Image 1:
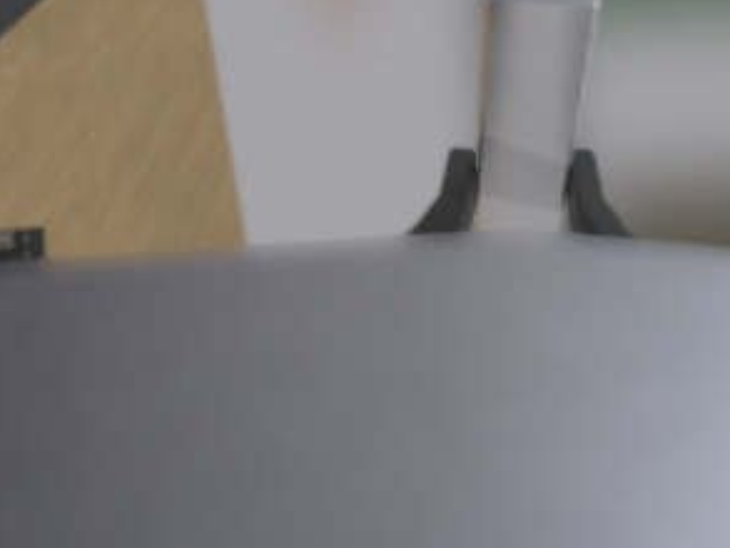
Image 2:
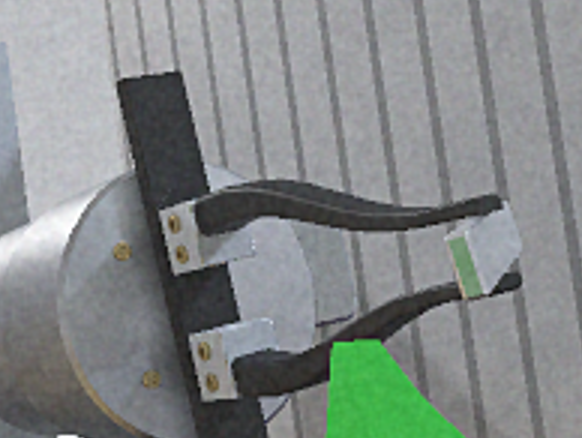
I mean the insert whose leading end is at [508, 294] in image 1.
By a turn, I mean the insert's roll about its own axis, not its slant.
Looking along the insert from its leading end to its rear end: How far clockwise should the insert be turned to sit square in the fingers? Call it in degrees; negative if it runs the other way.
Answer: 4
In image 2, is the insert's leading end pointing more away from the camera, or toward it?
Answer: Toward
